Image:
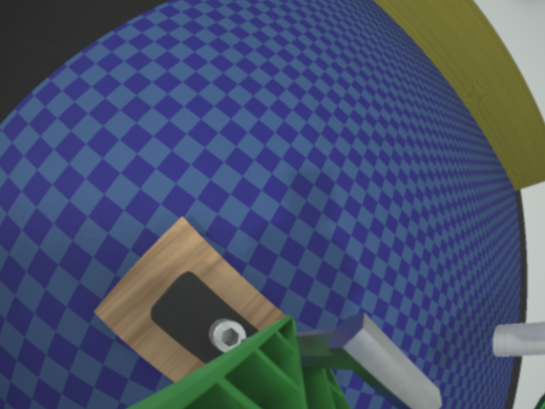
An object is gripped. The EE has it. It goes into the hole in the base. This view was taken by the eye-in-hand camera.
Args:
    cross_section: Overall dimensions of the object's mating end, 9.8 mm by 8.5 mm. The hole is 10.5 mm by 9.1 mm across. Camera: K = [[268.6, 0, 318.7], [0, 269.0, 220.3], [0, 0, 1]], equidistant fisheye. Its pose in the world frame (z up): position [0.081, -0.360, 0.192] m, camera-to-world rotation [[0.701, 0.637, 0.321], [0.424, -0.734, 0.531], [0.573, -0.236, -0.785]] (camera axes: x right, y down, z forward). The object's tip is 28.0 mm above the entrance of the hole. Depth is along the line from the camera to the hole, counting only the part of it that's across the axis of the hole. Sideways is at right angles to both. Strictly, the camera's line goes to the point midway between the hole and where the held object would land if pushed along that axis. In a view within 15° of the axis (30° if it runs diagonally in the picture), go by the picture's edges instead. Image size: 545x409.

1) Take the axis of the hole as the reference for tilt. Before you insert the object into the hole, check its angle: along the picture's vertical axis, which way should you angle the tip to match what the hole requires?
Up
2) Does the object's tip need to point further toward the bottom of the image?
No
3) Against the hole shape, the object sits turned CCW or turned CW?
CW
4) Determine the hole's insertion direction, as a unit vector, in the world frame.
[0.00, 0.00, -1.00]
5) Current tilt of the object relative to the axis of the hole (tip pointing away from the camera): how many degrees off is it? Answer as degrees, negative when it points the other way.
7
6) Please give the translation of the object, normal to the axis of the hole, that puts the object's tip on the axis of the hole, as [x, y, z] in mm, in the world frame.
[0.0, 0.0, 0.0]
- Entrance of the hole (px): x=230, y=337
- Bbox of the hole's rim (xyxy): [221, 328, 238, 346]
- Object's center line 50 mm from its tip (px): x=306, y=348
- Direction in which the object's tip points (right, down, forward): [-0.53, 0.40, 0.75]
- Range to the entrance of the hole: 14.5 cm
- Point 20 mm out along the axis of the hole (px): x=242, y=344
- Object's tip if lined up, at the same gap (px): x=248, y=347
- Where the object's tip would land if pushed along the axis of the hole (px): x=230, y=337
